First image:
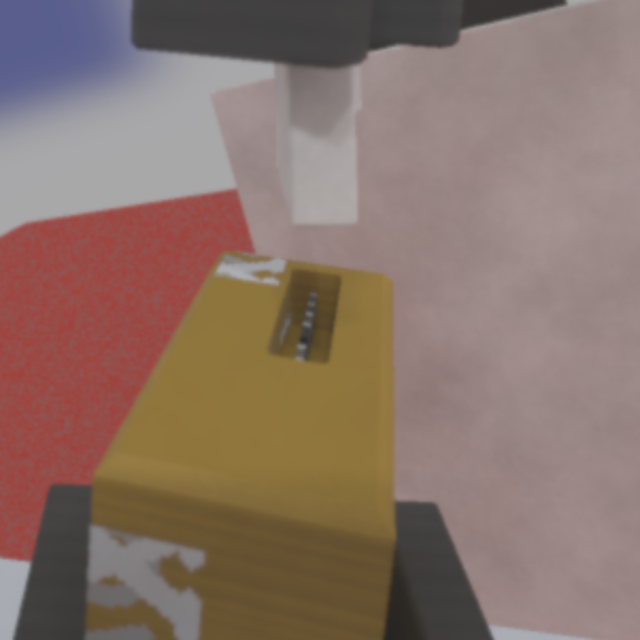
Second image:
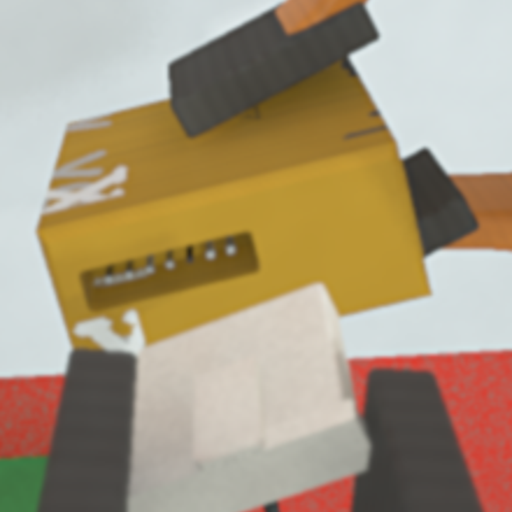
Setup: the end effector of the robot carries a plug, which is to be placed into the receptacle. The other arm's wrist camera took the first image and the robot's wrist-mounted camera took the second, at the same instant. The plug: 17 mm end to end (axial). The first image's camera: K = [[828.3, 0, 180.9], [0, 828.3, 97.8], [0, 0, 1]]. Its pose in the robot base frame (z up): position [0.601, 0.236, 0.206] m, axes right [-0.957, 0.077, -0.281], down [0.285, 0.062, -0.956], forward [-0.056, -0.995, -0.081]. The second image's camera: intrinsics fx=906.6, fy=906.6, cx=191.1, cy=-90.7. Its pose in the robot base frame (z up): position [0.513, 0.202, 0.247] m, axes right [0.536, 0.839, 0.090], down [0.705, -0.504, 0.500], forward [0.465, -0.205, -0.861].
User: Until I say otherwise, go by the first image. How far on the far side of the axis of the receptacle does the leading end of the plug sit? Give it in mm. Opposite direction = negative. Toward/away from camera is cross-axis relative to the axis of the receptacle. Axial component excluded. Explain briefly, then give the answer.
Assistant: The first image: leading end at x=312, y=197, receptacle at x=308, y=310
The second image: leading end at x=237, y=333, receptacle at x=169, y=272
Let g be the gap along the axis, d the offset away from the first image's camera, and s the offset to the right in the first image
s ≈ -0.6 mm
In the first image it looks 9.7 mm out along the axis: 0.91 g + 0.41 d = 9.7
In the second image it looks 7.0 mm across the axis (right is positive): -0.95 d - 0.32 s = 7.0
Solving: g = 13.9 mm, d = -7.2 mm
Answer: -7.2
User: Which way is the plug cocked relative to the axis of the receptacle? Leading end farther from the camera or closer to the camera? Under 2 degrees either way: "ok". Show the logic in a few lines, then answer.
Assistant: If it were straight, the plug would be seen about 73° from end-on
It's seen about 77° from end-on
Its tail end leans 77 - 73 = 4° farther from the camera, so its leading end points closer to the camera
Answer: closer
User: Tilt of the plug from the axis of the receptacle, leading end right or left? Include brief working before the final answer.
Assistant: Leading end at x=312, y=197
10 mm back along its center line: x=309, y=84
If it were straight, that would be at x=323, y=85
The difference has a component of 14.1 px left
At about 11.71 px/mm, that's 14.1 / 11.71 = 1.2 mm
Its tail end leans asin(1.2 / 10) = 7° that way, so its leading end points right
Answer: right
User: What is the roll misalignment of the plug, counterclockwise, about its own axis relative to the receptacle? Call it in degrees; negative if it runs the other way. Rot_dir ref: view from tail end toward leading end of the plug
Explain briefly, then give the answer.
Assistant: Across its leading end, its midline runs from x=284, y=198 to x=341, y=196
Matched to the receptacle, that would run from x=284, y=196 to x=341, y=197
So it's rolled about 10° counterclockwise
Answer: 10
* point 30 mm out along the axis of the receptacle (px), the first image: x=337, y=8
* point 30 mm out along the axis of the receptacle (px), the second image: x=166, y=471
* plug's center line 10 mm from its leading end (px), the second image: x=242, y=414
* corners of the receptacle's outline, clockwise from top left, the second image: x=77, y=272, x=250, y=229, x=262, y=271, x=89, y=313
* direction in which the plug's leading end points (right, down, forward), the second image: [0.00, -0.30, 0.95]
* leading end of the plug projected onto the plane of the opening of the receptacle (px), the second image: x=229, y=258
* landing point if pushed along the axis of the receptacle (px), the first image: x=298, y=342
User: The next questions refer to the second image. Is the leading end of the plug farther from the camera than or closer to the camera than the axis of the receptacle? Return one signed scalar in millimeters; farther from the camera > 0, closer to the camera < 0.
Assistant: -1.3
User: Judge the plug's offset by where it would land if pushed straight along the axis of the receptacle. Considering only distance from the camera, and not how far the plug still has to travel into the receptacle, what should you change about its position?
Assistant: Move it farther from the camera
